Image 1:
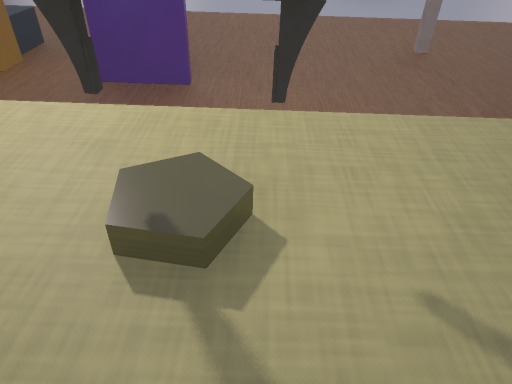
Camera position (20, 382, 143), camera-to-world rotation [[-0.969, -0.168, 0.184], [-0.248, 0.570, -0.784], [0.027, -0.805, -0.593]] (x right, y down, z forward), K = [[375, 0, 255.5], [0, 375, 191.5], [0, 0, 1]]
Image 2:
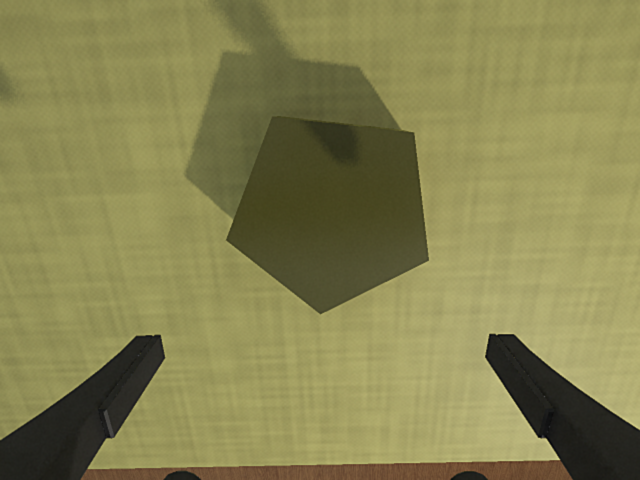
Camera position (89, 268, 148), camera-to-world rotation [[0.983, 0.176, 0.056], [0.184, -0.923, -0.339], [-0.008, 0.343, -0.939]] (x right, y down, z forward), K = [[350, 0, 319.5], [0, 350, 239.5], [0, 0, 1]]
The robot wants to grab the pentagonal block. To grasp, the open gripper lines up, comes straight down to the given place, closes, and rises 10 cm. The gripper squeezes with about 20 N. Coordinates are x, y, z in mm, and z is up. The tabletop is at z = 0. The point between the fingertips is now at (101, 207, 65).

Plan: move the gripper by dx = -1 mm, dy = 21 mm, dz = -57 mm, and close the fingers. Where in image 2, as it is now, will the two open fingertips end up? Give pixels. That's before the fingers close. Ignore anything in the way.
(221, 219) and (441, 217)

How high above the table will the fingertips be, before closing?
9 mm

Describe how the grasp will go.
It's held firmly, and lifts cleanly.
